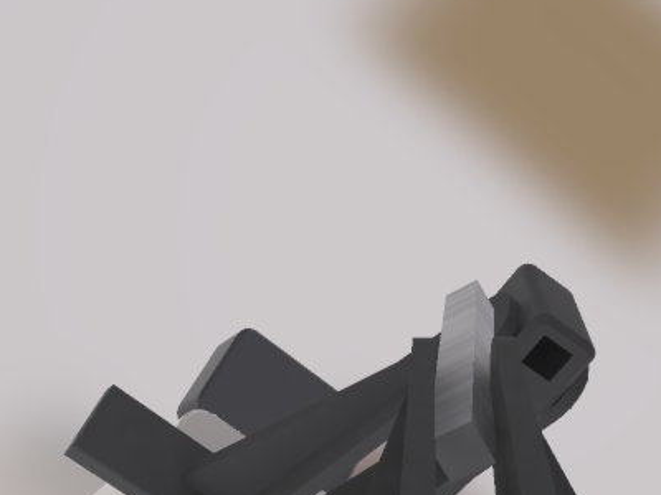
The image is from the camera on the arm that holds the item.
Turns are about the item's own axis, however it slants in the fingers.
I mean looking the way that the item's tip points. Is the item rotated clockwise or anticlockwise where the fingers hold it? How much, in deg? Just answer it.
29 degrees anticlockwise

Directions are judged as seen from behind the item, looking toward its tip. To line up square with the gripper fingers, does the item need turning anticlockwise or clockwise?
clockwise
